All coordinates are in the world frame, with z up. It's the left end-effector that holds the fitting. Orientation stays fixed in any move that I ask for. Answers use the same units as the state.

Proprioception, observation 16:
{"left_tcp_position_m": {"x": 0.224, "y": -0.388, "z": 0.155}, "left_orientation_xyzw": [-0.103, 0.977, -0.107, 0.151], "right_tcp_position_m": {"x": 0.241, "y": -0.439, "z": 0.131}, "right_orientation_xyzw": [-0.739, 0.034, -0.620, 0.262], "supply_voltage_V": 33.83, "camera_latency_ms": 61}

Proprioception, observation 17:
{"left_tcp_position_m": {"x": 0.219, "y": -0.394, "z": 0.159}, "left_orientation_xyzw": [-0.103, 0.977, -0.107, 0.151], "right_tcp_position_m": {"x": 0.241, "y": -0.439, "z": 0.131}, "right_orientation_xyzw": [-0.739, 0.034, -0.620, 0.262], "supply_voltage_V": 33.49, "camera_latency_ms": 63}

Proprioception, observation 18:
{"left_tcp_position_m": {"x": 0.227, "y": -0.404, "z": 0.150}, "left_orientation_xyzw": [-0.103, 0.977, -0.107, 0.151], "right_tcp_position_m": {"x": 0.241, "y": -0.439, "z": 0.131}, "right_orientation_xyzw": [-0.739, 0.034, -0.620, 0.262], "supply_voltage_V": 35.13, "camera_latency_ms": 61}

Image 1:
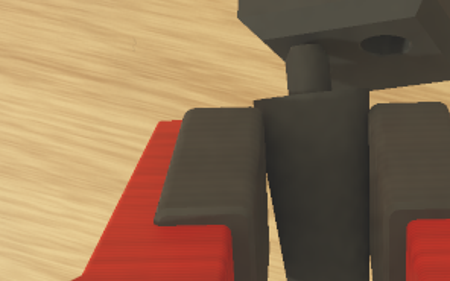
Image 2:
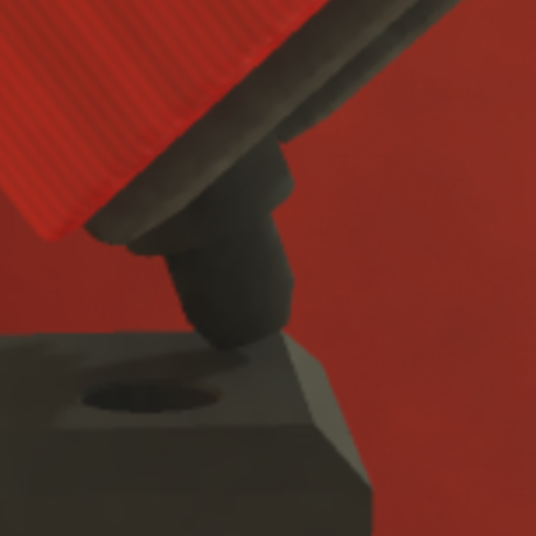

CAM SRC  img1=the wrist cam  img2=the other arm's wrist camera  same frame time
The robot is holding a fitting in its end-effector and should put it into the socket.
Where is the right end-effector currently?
{"x": 0.241, "y": -0.439, "z": 0.131}
